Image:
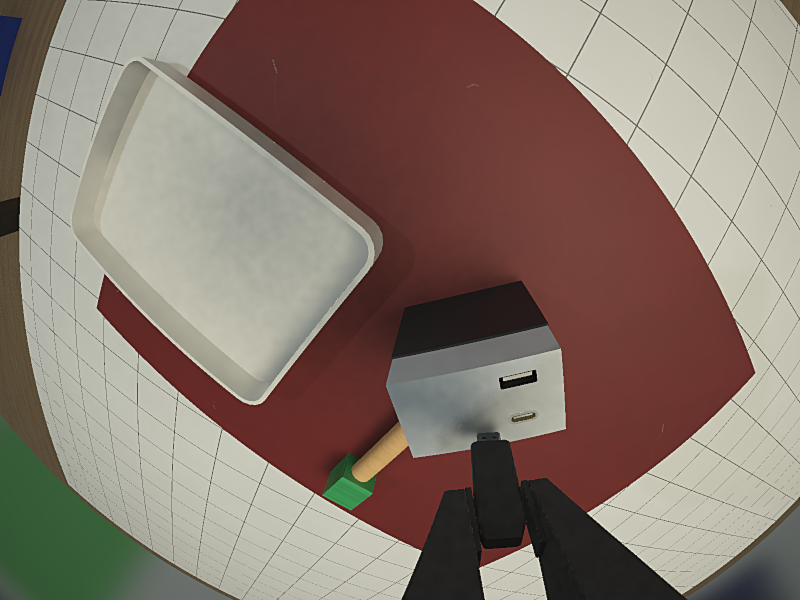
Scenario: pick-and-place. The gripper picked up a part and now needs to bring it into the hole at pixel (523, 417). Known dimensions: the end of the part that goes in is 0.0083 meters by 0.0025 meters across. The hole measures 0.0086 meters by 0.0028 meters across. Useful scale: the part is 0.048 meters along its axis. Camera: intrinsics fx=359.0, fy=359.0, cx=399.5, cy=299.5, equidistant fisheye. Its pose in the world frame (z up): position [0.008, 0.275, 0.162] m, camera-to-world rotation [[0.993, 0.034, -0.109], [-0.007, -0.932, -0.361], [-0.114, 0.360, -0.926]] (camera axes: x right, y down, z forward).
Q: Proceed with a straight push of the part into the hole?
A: No. Swing the part's rear end 7° away from the camera, pivoting on its leading end. Roll it 11° counterclockwise, as seen from its rear end. Shift the part 13.2 mm right and 4.4 mm toward the camera. Then push it straight in.

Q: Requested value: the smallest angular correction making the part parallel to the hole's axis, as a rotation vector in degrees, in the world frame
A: [7, 1, 0]

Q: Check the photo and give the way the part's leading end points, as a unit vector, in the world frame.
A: [0.01, -0.12, -0.99]

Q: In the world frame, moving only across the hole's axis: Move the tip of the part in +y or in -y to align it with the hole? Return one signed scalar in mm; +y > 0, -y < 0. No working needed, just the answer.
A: 8.1

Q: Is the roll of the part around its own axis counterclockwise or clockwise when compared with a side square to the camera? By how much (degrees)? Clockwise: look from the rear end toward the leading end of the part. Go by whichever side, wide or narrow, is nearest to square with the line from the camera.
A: 9° clockwise

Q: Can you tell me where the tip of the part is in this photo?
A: [488, 435]

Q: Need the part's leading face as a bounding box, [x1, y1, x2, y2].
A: [476, 431, 499, 438]

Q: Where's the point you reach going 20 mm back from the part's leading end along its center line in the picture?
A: [493, 472]

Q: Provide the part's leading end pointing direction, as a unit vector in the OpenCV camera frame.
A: [0.12, -0.25, 0.96]

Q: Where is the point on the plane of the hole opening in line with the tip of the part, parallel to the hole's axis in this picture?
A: [488, 434]
